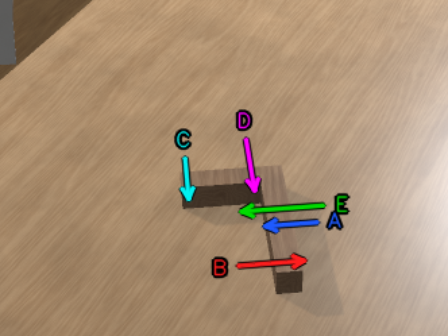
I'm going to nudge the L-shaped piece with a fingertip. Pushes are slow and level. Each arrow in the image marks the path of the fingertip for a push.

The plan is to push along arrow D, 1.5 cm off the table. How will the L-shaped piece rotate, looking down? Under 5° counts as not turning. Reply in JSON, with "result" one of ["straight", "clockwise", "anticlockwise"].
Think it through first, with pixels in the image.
The push goes from (246, 139) to (254, 190).
In the image, it goes mostly down.
The center of mass is at (258, 212).
The push's line passes through the center of mass.
Pushing down, through the center of mass, slides it with almost no turn.
Answer: {"result": "straight"}
